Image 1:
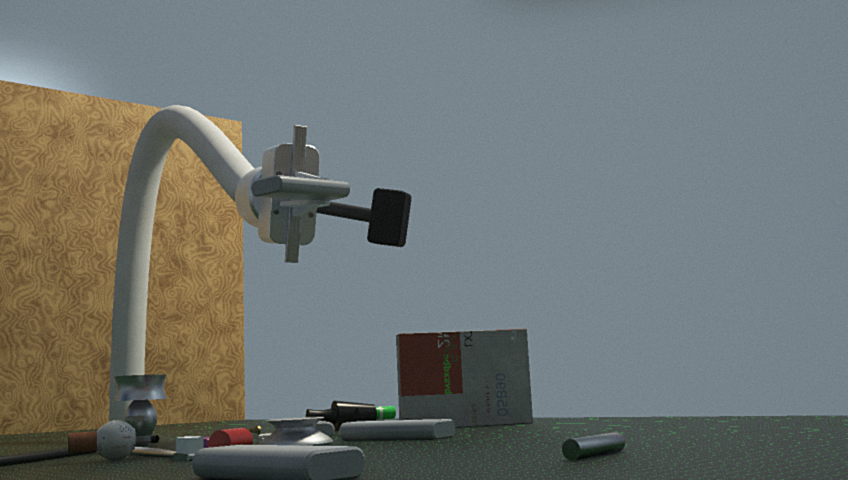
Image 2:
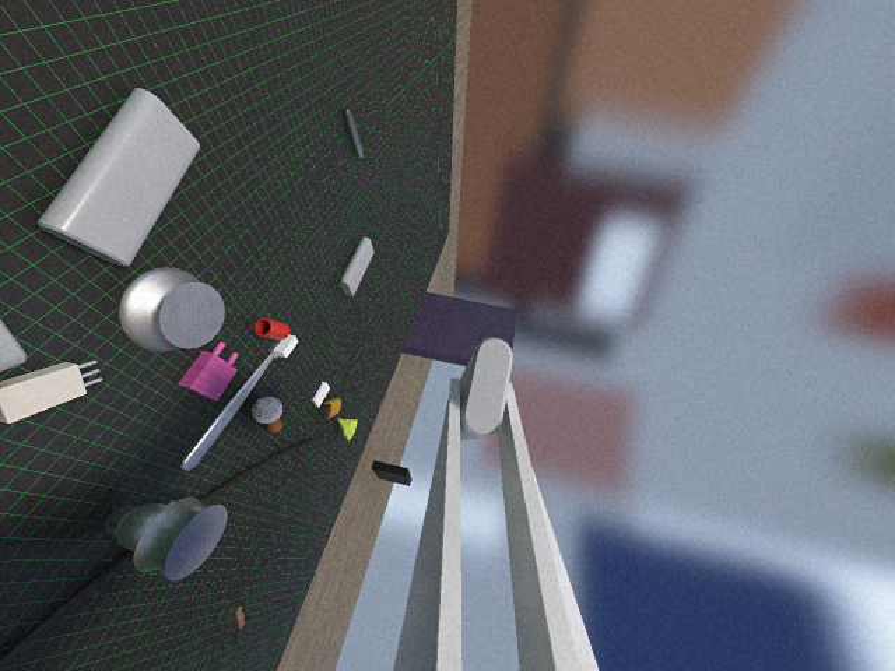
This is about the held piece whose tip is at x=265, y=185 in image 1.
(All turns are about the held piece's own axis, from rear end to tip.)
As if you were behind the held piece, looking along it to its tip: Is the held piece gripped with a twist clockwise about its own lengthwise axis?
yes
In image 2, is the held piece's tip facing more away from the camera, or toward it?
away
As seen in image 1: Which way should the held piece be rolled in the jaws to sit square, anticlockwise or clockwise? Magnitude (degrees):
10° clockwise
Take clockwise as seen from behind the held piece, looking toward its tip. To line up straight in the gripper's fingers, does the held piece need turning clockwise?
no
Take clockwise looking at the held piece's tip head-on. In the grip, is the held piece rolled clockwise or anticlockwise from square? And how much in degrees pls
10° anticlockwise
